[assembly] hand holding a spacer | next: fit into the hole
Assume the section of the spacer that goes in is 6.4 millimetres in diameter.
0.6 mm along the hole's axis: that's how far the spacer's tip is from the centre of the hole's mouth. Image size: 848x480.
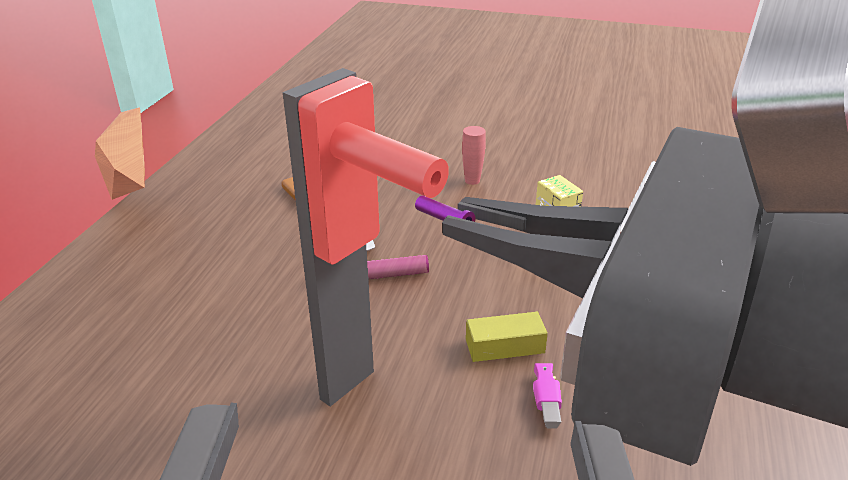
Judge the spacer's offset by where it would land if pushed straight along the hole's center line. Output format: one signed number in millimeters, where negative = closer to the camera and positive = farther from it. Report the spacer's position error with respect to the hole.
-4
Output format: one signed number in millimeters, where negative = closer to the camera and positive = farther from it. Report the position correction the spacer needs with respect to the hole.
4
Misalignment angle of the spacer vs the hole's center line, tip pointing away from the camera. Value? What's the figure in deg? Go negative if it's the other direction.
8
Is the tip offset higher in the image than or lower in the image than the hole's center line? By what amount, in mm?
12 mm lower
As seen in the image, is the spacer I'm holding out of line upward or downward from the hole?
downward
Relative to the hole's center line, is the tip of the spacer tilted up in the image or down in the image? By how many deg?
1° down
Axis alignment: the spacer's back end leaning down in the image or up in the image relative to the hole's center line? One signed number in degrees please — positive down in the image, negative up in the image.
-1
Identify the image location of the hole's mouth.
(435, 178)
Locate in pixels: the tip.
(420, 203)
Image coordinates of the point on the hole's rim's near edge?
(431, 176)
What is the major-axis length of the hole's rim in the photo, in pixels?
16
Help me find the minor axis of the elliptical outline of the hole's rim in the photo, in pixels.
9
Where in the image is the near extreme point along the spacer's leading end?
(415, 201)
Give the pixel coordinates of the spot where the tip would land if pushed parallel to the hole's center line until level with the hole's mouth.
(419, 202)
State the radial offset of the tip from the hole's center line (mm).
12
